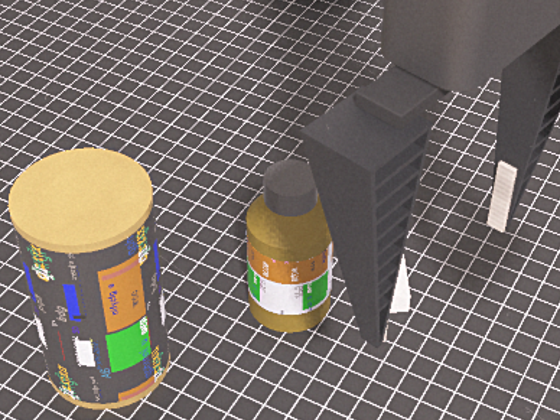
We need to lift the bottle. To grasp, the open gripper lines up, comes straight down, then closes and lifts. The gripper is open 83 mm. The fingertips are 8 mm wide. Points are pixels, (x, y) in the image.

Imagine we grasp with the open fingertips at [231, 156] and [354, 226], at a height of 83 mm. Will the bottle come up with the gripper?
Yes.
